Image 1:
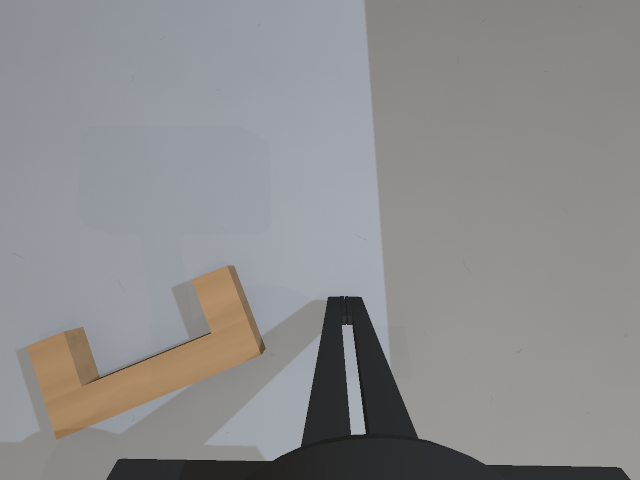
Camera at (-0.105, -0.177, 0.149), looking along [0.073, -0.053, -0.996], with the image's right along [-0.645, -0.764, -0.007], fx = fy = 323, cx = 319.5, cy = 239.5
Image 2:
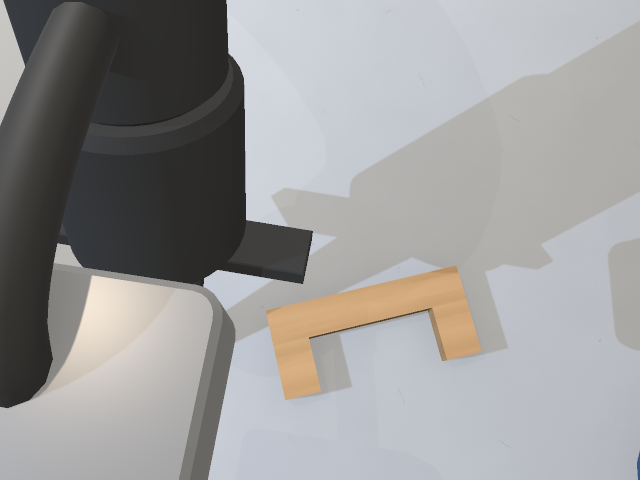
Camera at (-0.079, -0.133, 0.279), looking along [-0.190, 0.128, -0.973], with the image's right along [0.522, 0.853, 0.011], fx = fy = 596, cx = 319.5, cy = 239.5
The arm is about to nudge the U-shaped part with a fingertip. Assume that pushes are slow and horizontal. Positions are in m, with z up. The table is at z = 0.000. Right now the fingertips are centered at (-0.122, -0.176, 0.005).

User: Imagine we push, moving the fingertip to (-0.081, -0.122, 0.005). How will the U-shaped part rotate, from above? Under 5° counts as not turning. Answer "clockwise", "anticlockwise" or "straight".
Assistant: anticlockwise
